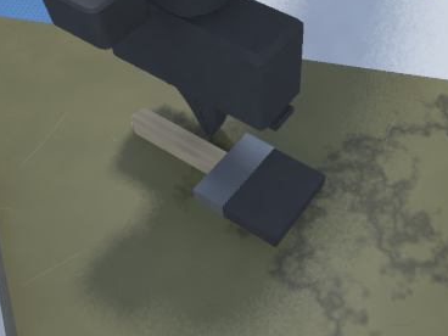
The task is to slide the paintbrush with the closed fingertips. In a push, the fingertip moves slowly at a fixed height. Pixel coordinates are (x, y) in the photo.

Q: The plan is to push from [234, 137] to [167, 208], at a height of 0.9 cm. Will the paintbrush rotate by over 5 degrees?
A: Yes
